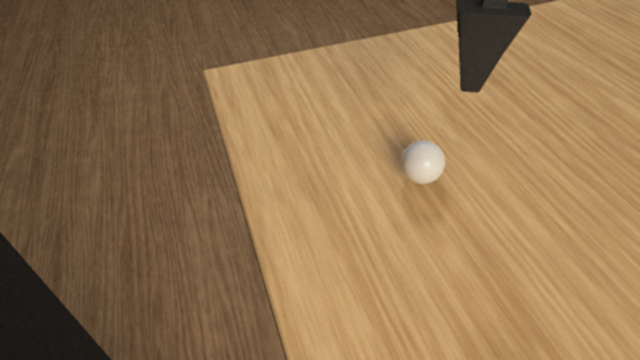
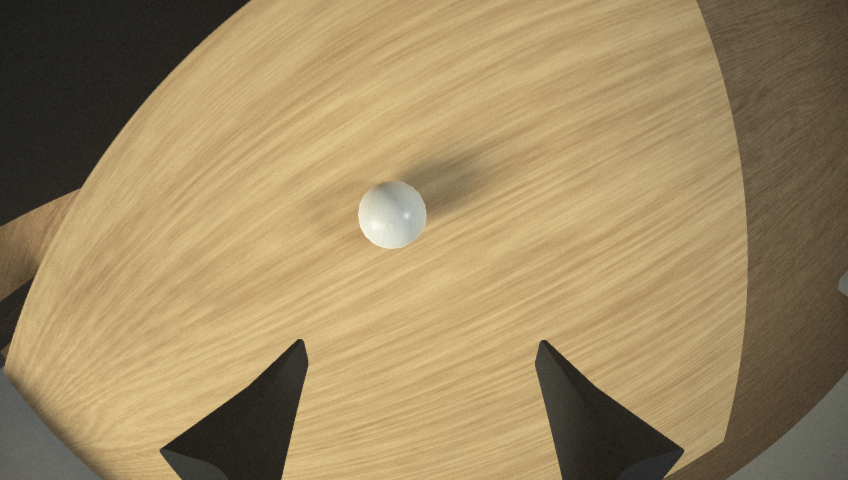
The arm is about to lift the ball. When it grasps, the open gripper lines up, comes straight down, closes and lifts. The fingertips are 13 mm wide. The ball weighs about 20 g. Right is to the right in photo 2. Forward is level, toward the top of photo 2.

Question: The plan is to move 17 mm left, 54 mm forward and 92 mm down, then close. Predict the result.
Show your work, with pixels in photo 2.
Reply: Open fingertips: [313, 163] and [471, 162]
Their height above the table: 26 mm
Way in: clear.
Between the pads: nothing. They close 7 mm to the side of it.
Answer: The fingers miss it, and close on air.

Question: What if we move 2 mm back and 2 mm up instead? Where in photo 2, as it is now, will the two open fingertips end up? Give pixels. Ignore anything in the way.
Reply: [305, 358] and [537, 359]

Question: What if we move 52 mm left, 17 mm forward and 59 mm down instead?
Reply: [242, 247] and [405, 249]

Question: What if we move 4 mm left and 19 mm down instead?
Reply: [309, 322] and [517, 324]

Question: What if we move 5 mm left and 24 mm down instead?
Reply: [309, 315] and [510, 317]
